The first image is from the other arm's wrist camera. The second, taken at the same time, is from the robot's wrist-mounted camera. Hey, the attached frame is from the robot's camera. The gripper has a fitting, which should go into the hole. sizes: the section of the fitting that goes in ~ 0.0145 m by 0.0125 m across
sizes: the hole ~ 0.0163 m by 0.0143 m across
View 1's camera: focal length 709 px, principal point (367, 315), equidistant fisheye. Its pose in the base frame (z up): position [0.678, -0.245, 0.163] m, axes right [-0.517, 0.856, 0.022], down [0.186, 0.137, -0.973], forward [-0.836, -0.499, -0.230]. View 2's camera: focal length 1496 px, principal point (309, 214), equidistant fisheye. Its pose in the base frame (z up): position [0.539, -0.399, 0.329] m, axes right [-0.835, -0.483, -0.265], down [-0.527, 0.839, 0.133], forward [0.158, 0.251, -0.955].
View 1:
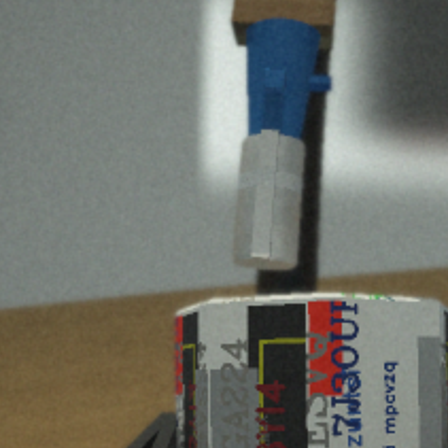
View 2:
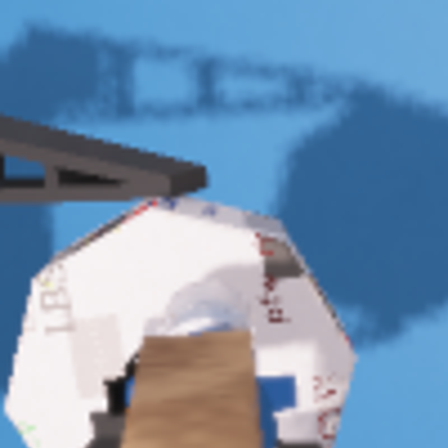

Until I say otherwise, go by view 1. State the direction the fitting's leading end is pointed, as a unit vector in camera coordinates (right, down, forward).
[-0.05, 0.99, -0.10]
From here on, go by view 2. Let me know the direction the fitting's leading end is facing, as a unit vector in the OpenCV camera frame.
[-0.06, -0.16, 0.99]
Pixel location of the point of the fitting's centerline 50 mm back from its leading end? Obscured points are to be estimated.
(205, 434)
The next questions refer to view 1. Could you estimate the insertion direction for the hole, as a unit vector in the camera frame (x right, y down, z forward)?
[0.02, 1.00, -0.09]
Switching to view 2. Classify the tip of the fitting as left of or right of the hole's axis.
right
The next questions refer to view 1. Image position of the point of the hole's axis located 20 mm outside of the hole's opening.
(319, 200)
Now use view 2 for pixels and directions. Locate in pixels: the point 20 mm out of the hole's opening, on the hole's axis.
(166, 421)
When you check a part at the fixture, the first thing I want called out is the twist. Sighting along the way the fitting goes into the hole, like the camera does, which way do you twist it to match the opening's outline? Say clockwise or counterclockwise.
counterclockwise
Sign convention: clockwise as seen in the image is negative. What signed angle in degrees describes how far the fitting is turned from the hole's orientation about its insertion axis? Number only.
-4
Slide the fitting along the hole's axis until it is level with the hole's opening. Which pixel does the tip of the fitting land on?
(208, 312)
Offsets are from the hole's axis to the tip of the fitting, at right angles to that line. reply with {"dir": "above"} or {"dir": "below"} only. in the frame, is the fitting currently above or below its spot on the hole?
{"dir": "above"}
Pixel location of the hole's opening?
(171, 389)
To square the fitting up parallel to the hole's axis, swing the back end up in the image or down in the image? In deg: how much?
up, 4 degrees
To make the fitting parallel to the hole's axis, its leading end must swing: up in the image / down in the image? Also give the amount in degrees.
down, 4 degrees
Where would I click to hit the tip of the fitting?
(207, 323)
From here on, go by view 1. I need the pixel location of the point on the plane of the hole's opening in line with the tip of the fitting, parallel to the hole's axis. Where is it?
(264, 313)
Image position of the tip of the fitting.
(264, 264)
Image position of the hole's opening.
(320, 309)
